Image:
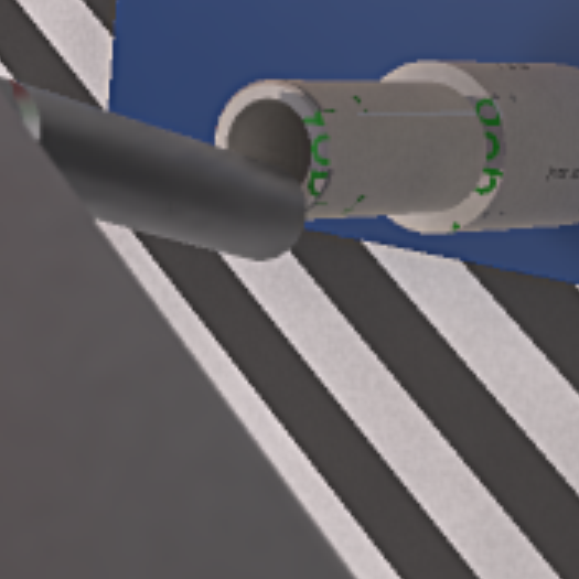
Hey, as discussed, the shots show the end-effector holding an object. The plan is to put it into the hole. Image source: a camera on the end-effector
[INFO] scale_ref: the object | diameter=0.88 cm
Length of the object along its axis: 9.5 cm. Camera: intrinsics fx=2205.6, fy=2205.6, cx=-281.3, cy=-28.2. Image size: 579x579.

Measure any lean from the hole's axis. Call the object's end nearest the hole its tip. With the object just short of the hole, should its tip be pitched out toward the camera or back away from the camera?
Out toward the camera
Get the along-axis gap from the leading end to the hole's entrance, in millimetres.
0.9
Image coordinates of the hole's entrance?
(268, 150)
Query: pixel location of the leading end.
(266, 213)
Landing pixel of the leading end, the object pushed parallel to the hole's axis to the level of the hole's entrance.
(273, 213)
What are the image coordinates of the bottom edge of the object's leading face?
(265, 252)
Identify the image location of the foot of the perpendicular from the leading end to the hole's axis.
(261, 150)
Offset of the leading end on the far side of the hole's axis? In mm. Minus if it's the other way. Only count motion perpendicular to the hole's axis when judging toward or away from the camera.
-0.2
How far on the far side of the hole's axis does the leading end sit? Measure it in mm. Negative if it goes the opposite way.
-0.2
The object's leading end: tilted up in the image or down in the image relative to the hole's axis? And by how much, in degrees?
10.0° down
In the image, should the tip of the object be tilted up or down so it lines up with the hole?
up
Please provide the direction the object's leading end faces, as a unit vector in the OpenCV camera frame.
[0.68, 0.22, 0.70]
